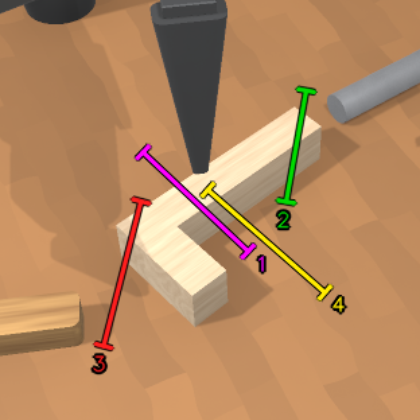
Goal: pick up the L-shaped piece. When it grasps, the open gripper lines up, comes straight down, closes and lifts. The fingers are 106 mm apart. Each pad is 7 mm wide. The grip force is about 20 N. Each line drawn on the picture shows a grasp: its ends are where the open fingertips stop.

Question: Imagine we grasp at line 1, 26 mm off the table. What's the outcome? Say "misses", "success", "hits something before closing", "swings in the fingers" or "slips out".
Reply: success
